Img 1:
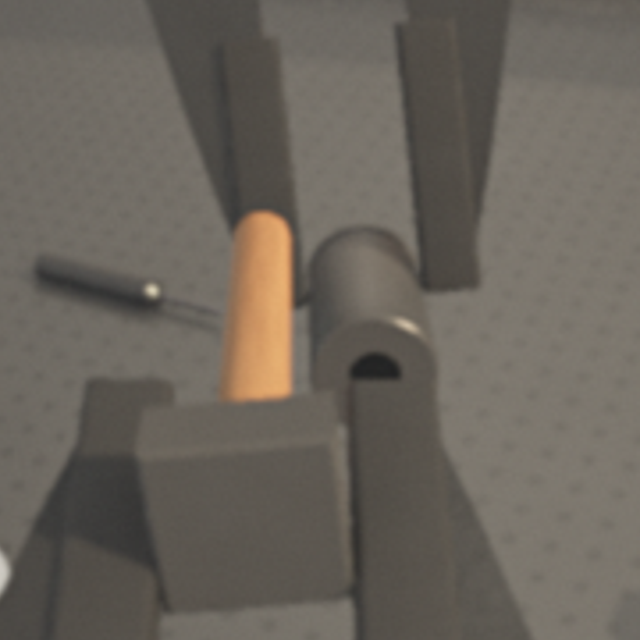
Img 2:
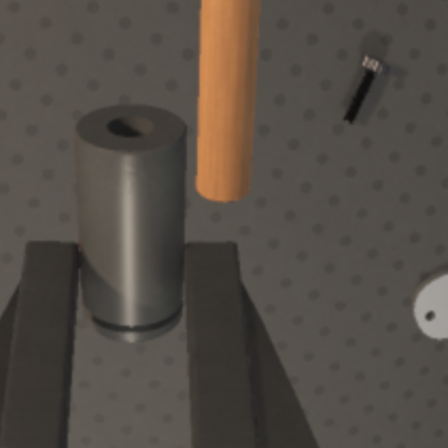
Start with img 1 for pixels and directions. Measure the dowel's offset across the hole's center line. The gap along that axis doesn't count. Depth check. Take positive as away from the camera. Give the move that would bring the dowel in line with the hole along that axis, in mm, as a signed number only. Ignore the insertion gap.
+21

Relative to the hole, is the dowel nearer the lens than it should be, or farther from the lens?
Nearer

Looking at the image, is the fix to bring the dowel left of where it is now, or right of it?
The fix is to bring it right.

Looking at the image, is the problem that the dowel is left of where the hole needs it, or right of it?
It's left of it.
